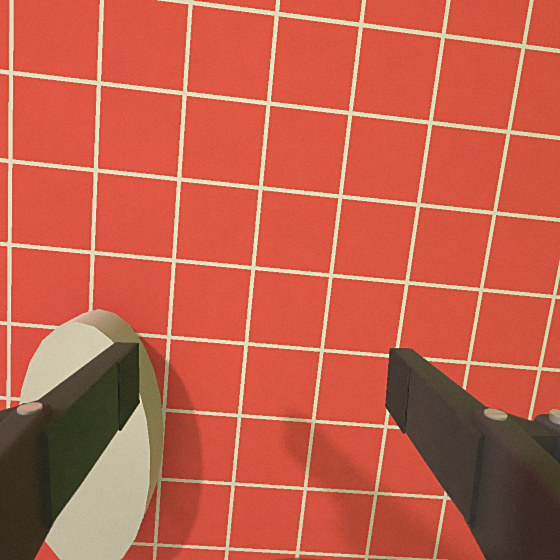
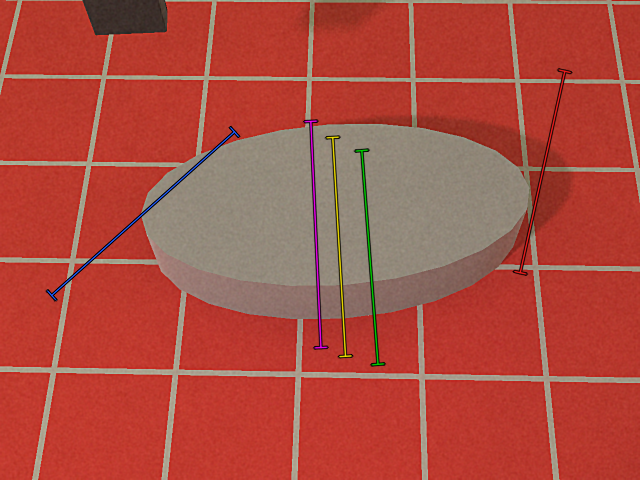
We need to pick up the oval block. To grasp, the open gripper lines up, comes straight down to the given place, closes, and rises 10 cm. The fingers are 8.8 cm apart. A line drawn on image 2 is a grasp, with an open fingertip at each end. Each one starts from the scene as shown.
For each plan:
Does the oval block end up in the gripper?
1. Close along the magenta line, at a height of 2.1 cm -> Yes.
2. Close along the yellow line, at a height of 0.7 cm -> Yes.
